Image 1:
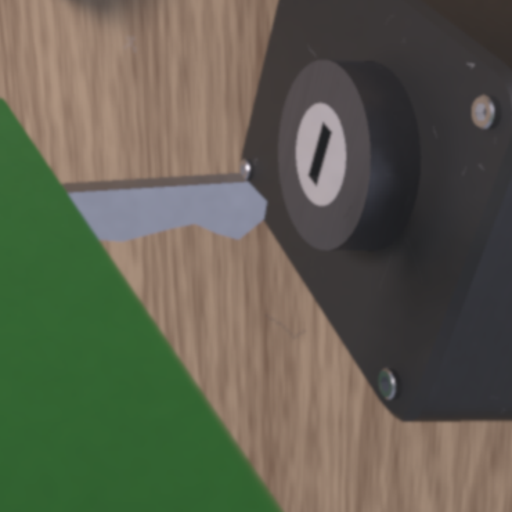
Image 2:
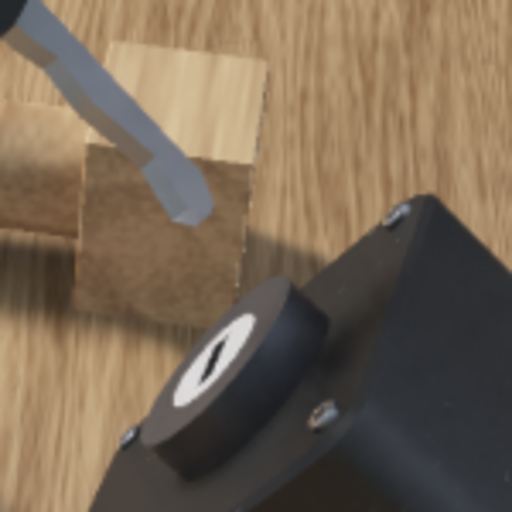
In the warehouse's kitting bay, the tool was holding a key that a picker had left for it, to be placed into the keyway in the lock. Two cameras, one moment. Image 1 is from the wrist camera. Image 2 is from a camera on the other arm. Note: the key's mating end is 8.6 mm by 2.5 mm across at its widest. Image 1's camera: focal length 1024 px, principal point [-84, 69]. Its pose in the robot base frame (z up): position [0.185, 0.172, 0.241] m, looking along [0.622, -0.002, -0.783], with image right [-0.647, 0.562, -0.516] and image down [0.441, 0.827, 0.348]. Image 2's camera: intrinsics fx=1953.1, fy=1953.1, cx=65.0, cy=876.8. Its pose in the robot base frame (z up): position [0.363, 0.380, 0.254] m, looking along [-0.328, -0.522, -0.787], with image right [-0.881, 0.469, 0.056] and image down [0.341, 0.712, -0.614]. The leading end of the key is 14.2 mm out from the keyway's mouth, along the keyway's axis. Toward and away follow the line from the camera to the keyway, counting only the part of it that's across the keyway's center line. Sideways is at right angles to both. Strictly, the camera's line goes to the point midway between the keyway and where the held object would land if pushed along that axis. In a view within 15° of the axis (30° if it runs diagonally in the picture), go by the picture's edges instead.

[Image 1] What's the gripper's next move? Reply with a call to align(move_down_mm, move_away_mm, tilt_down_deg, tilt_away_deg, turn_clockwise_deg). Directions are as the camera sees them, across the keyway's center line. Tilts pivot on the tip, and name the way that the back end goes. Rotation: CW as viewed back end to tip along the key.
align(-7.0, 12.1, -4, 3, 4)
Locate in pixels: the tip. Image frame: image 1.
[260, 205]
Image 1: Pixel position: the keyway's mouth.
[320, 154]
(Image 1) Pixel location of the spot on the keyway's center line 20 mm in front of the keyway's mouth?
[183, 151]
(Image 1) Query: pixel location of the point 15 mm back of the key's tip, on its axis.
[149, 212]
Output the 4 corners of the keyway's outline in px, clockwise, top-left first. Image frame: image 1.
[323, 121], [332, 131], [316, 186], [308, 175]
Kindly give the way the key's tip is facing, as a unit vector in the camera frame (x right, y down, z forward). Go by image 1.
[0.99, -0.04, 0.15]
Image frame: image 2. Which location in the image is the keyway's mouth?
[213, 360]
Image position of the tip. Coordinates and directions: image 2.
[204, 214]
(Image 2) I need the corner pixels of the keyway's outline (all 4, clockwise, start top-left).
[214, 346], [230, 333], [211, 375], [196, 388]
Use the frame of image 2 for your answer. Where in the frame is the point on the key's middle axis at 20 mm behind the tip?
[85, 89]
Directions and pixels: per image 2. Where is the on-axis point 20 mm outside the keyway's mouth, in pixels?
[95, 252]
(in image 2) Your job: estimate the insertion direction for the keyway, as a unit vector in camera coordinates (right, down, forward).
[0.75, 0.57, 0.34]
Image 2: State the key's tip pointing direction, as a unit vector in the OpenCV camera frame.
[0.70, 0.57, 0.42]
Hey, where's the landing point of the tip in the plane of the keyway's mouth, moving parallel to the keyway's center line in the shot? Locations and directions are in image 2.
[289, 295]
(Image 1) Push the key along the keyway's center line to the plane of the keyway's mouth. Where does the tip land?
[366, 207]
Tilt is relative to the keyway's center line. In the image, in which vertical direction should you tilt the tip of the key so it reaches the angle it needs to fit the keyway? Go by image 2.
Up
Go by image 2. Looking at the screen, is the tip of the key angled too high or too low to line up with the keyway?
Too low
